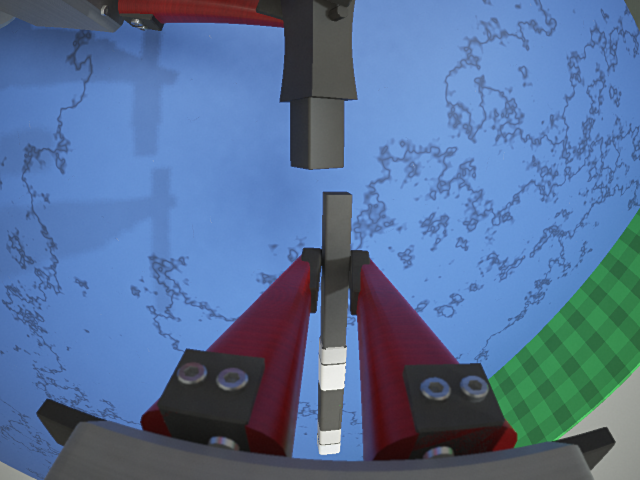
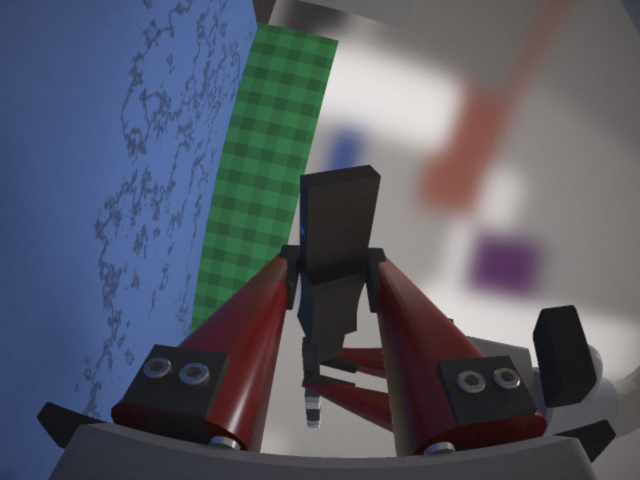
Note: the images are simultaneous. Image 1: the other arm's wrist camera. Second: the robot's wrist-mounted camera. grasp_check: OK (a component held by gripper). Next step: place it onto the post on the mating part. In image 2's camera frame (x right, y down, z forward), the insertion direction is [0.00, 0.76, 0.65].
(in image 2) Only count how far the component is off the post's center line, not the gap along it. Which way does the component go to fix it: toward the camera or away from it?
Away from the camera, 10 mm.

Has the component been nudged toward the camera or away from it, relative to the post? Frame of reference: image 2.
Toward it

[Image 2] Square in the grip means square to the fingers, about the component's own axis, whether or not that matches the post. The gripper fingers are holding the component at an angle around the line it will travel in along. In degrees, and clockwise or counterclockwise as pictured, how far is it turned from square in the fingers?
24 degrees, counterclockwise

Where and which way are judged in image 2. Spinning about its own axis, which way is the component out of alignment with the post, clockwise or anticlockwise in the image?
It's out anticlockwise.

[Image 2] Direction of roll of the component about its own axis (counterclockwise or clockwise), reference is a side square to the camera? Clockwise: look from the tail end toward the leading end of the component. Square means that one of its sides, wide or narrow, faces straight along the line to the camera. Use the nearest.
Counterclockwise

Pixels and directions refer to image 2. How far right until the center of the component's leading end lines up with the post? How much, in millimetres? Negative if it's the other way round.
-7

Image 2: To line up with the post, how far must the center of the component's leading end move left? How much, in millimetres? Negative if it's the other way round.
7

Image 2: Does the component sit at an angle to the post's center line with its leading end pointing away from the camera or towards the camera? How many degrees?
Away, 1°

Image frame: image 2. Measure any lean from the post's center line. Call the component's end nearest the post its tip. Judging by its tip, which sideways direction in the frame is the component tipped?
Left

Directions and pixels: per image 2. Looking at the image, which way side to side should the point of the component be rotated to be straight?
Right
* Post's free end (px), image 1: (337, 193)
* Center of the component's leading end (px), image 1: (316, 167)
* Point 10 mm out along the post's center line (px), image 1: (337, 167)
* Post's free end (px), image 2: (311, 343)
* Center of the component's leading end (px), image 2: (323, 348)
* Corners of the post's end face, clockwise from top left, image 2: (302, 336), (320, 336), (319, 351), (301, 351)
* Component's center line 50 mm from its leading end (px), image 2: (330, 288)
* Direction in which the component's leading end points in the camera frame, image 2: [-0.04, 0.75, 0.66]
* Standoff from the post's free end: 11 mm
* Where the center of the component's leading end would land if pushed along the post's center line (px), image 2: (323, 358)
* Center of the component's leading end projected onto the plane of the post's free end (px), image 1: (316, 196)

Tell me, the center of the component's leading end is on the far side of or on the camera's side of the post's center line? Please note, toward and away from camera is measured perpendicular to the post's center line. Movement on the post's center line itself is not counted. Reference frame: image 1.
Camera's side

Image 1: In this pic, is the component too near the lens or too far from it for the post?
Too near
